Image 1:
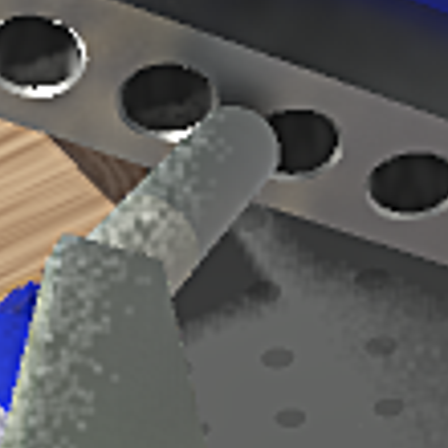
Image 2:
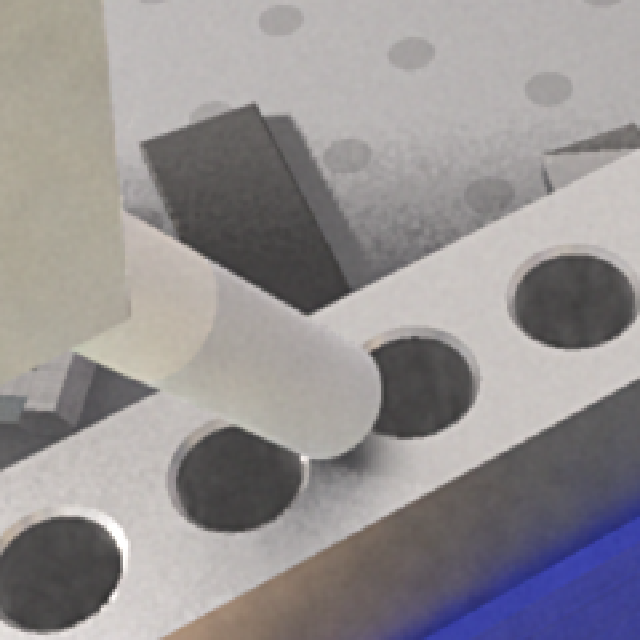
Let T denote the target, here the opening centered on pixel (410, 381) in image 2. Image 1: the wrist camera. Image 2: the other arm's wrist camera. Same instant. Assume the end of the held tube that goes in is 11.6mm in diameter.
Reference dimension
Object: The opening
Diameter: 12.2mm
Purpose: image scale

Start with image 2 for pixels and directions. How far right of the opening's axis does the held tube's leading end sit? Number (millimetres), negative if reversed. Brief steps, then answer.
Leading end at (334, 403), opening at (410, 381)
Gap along the axis ≈ 2.8 mm
Pushed straight in, it lands at (338, 419)
Its miss has a component of 78.0 px left
Scale that way ≈ 10.36 px/mm
Offset = 78.0 / 10.36 = 7.5 mm
Answer: -7.5
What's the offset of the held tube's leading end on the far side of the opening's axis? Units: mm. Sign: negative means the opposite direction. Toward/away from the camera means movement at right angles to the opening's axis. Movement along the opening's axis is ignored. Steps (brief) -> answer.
Image 2: leading end at (334, 403), opening at (410, 381)
Image 1: leading end at (241, 142), opening at (293, 146)
Let g be the gap along the axis, d the offset away from image 2's camera, and s the offset to the right in image 2
s ≈ -7.5 mm
In image 2 it looks -0.9 mm out along the axis: 0.6 g + 0.8 d + 0.03 s = -0.9
In image 1 it looks -1.2 mm out along the axis: 0.7 g - 0.43 d + 0.57 s = -1.2
Solving: g = 2.7 mm, d = -2.8 mm
Answer: -2.8
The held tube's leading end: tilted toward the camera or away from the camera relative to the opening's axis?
Away
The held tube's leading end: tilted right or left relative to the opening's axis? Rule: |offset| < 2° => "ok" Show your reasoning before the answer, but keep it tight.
Leading end at (334, 403)
20 mm back along its center line: (204, 335)
If it were straight, that would be at (304, 267)
The difference has a component of 111.1 px left
At about 11.74 px/mm, that's 111.1 / 11.74 = 9.5 mm
Its tail end leans asin(9.5 / 20) = 28° that way, so its leading end points right
Answer: Right
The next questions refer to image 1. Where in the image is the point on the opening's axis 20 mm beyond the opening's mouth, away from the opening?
(305, 258)
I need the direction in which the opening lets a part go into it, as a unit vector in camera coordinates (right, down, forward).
[0.00, -0.64, 0.77]
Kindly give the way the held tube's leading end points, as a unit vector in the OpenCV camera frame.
[0.45, -0.38, 0.81]
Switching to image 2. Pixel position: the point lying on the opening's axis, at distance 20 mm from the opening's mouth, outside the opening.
(389, 247)
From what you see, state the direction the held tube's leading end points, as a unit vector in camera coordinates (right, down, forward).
[0.50, 0.29, 0.82]
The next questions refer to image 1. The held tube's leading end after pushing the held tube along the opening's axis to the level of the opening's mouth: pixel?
(240, 128)
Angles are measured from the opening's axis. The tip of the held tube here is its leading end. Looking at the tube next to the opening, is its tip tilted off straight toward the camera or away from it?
Its tip is tilted off away from the camera.
